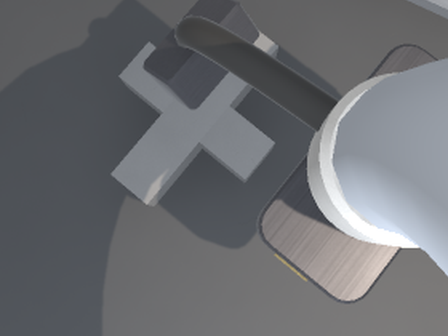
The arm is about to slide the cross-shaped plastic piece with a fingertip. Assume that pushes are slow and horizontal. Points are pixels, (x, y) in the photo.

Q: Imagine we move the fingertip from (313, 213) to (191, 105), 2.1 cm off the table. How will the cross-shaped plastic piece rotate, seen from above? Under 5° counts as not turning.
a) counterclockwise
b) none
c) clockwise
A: b
